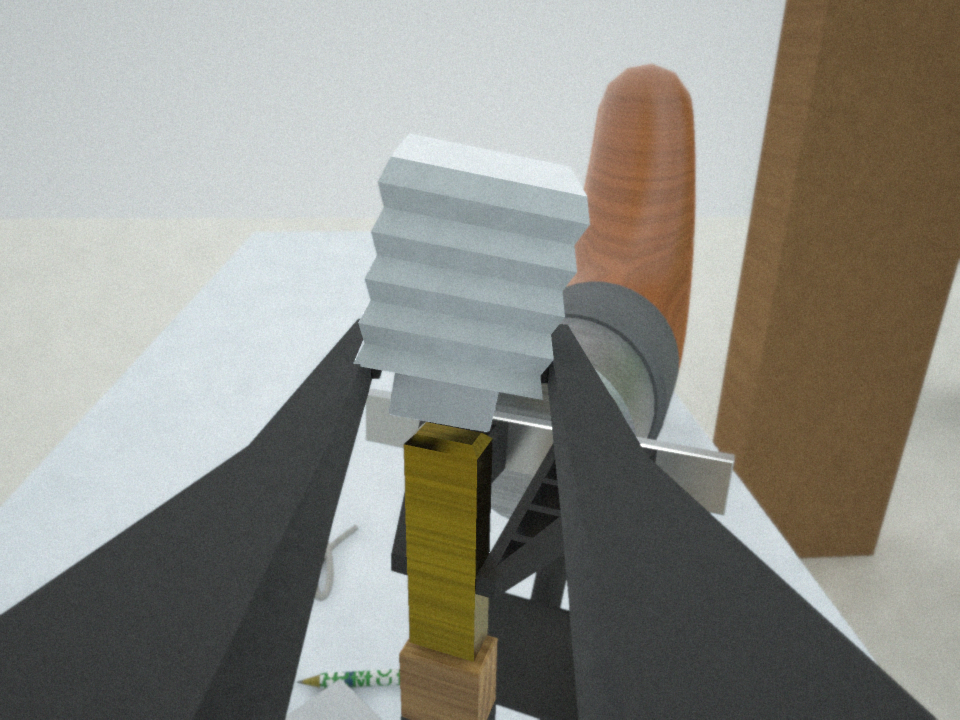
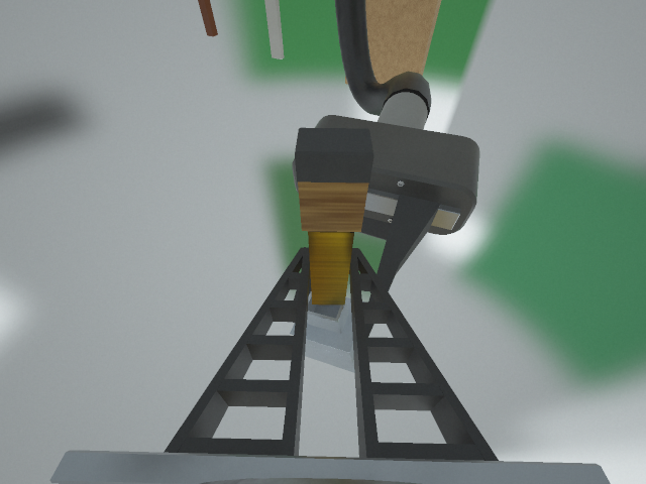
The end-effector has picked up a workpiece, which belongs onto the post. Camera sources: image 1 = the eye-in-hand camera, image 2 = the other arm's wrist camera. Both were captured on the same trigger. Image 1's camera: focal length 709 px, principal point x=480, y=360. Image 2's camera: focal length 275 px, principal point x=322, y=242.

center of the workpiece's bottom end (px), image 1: x=441, y=407
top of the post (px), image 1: x=448, y=433
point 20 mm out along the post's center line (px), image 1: x=448, y=348
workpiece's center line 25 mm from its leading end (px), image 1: x=462, y=302
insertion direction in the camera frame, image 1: [-0.02, 0.92, 0.39]
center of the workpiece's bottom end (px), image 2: x=323, y=305
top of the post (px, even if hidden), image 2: x=328, y=298
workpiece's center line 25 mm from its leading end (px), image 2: x=330, y=325
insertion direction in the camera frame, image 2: [0.00, -0.65, -0.76]
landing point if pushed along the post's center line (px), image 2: x=323, y=301
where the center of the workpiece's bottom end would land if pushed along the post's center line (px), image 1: x=441, y=427
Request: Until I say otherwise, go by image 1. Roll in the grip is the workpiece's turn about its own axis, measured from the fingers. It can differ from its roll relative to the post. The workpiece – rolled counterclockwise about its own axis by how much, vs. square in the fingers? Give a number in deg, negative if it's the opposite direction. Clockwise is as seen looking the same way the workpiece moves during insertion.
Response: 0
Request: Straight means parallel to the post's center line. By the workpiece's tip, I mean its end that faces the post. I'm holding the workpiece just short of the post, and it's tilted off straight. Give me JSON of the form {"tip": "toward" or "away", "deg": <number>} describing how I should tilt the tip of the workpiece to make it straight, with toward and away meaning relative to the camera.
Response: {"tip": "toward", "deg": 2}
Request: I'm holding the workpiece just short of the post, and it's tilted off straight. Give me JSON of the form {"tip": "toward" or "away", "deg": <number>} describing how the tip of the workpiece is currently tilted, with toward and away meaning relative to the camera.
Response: {"tip": "away", "deg": 2}
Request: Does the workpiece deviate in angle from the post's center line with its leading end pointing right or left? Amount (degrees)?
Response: 10° left
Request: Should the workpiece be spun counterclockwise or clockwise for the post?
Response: Clockwise
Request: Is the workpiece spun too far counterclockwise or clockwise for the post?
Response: Counterclockwise
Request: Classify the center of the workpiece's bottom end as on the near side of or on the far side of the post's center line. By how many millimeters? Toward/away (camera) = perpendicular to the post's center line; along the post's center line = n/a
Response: 2.5 mm to the far side
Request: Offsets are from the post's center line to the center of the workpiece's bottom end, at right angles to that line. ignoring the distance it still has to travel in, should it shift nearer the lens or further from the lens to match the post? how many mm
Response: nearer the lens, 2.5 mm
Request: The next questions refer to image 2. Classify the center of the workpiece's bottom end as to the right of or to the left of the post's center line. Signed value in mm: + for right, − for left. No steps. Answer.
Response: -2.4
